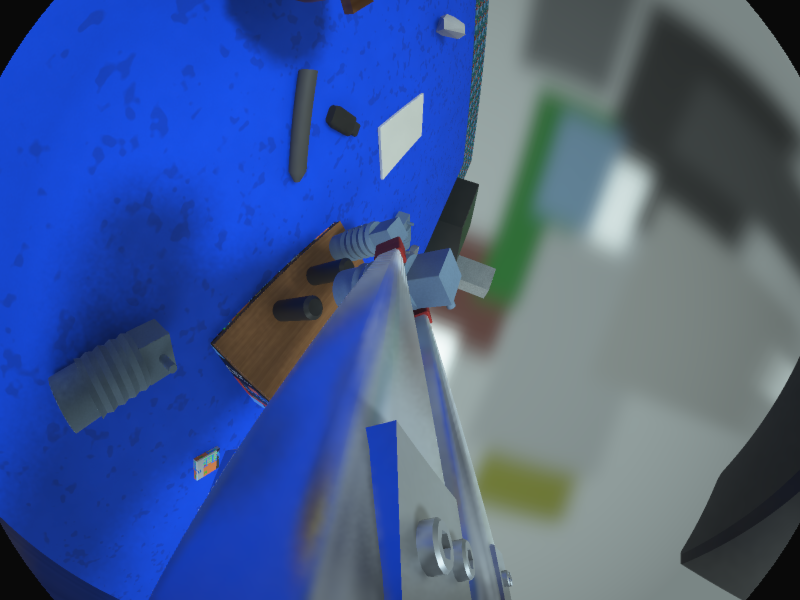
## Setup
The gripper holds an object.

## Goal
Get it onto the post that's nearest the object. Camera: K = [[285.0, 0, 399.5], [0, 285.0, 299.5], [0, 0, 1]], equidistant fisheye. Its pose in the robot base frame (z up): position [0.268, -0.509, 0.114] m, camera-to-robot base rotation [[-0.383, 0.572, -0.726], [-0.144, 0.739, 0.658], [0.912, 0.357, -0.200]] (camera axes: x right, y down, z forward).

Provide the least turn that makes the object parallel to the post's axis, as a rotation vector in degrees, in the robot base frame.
[0, 2, 1]
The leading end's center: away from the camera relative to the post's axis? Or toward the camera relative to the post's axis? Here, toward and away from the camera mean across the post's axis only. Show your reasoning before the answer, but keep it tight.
Leading end at (347, 291), post at (315, 307)
Gap along the axis ≈ 18.4 mm
Pushed straight on, it lands at (324, 294)
Its miss has a component of 10.5 px away from the camera
Scale that way ≈ 1.44 px/mm
Offset = 10.5 / 1.44 = 7.3 mm
Final answer: away
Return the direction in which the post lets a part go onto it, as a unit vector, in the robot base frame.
[-0.06, 0.55, -0.83]
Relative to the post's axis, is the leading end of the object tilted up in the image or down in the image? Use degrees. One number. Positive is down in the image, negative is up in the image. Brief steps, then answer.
Leading end at (347, 291)
50 mm back along its center line: (439, 277)
If it were straight, that would be at (437, 279)
The difference has a component of 1.9 px up in the image
At about 2.5 px/mm, that's 1.9 / 2.5 = 0.8 mm
Its tail end leans asin(0.8 / 50) = 1° that way, so its leading end points down in the image
Final answer: 1
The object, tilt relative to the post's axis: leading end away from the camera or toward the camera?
toward
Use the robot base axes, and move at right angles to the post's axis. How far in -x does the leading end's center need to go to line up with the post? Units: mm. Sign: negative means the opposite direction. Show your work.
Move down in the image ≈ 6.1 mm, along [0.50, 0.74, 0.45]
Move away from the camera ≈ -7.3 mm, along [-0.86, 0.39, 0.32]
x: 6.1 × 0.5 + -7.3 × -0.86 = 9.3 mm
Final answer: -9.3
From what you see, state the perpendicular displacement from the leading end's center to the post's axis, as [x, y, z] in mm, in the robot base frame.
[9.4, 1.7, 0.4]
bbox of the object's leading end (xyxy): [332, 270, 362, 313]
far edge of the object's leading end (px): (361, 290)
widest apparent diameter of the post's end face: 18 px
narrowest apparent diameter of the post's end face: 14 px
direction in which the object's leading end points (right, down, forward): [-0.84, 0.10, 0.54]
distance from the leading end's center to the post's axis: 9.5 mm
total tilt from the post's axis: 3°
